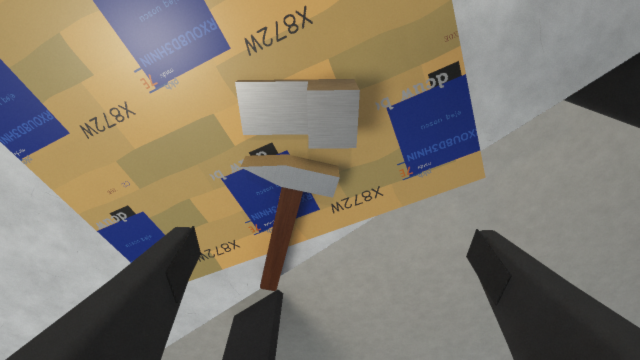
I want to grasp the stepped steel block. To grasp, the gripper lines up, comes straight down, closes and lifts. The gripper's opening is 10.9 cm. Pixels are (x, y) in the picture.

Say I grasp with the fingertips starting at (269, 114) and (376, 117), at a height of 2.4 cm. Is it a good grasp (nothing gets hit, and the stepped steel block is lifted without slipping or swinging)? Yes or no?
Yes
